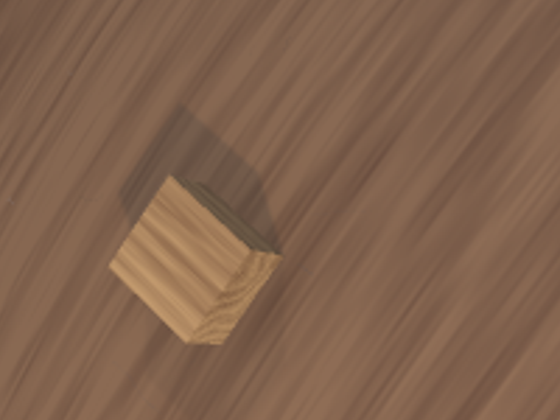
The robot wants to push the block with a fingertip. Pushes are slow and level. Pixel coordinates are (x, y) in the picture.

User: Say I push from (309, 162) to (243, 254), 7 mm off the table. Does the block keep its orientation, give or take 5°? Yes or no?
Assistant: No
